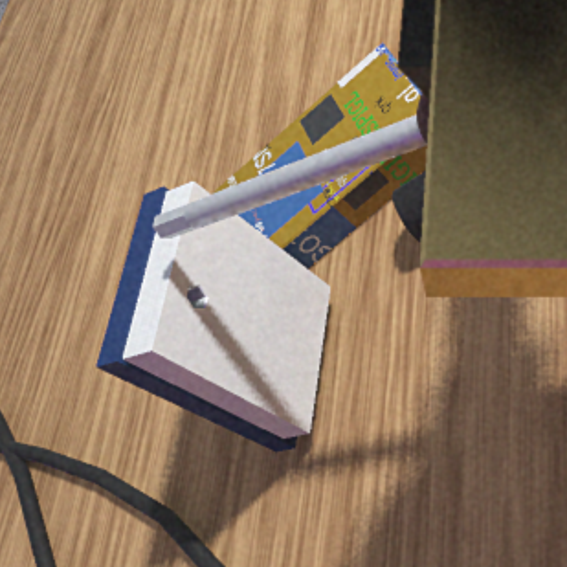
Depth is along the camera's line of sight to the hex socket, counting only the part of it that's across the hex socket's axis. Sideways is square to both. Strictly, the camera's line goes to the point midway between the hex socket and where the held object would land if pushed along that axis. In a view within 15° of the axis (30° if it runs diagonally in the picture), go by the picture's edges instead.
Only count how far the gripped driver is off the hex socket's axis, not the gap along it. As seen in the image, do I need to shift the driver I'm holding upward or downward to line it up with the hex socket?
downward
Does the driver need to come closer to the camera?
No.
